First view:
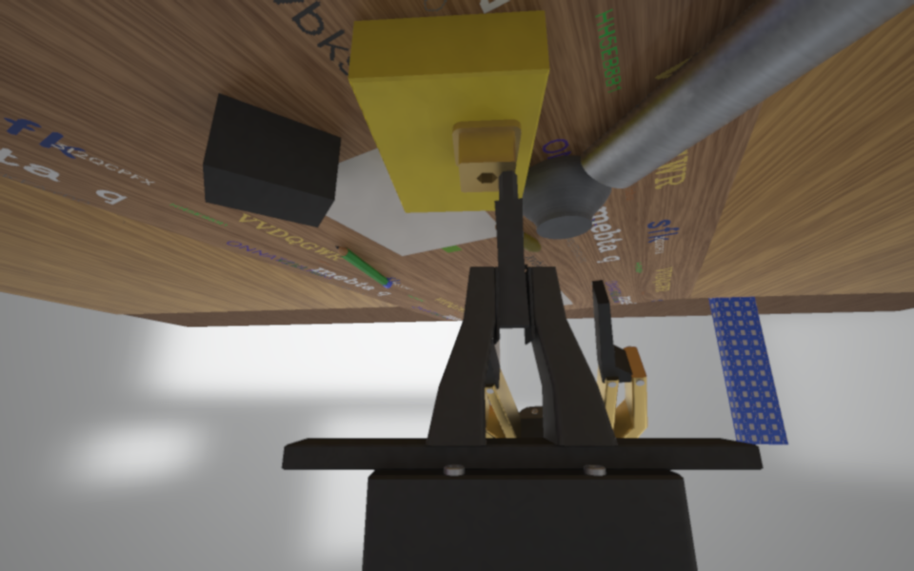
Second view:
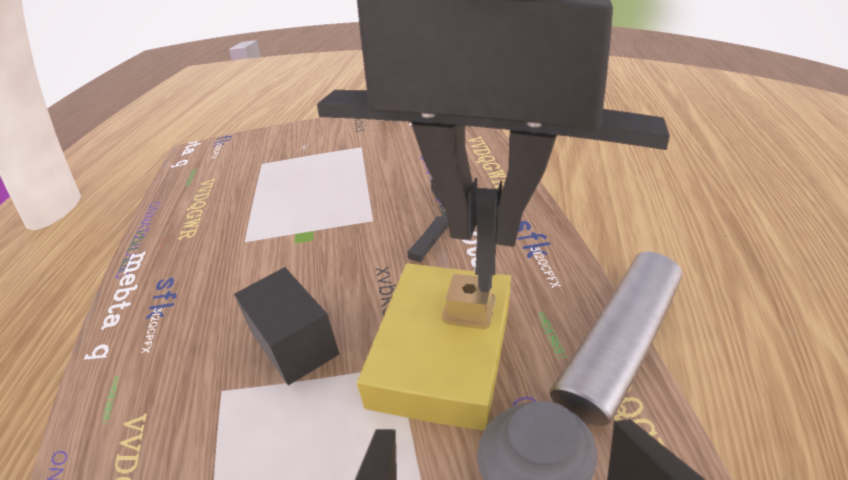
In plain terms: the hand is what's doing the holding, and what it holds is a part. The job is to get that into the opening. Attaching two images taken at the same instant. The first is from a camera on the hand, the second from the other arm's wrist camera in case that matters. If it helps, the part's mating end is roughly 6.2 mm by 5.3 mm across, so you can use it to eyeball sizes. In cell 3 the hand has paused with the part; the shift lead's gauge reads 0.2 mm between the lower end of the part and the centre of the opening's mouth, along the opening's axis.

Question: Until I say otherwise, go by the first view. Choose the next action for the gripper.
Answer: Twist the part 8 degrees clockwise, as seen from its tail end. Shift the part 6.7 mm left and 1.0 mm farther from the camera. Then slide it straight in.
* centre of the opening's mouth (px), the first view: (487, 178)
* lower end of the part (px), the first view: (507, 175)
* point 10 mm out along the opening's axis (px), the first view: (487, 205)
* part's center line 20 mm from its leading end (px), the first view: (510, 231)
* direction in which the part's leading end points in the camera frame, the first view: [0.00, -0.96, 0.27]
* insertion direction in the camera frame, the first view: [0.00, -0.96, 0.27]
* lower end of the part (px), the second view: (484, 288)
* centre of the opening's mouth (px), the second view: (469, 288)
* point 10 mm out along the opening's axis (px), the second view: (469, 271)
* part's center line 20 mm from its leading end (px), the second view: (485, 253)
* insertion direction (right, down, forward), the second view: [0.05, 0.78, 0.62]
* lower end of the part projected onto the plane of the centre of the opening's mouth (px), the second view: (484, 288)
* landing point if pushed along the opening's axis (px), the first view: (507, 175)
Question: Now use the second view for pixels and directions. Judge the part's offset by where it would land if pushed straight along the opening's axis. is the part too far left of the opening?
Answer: no
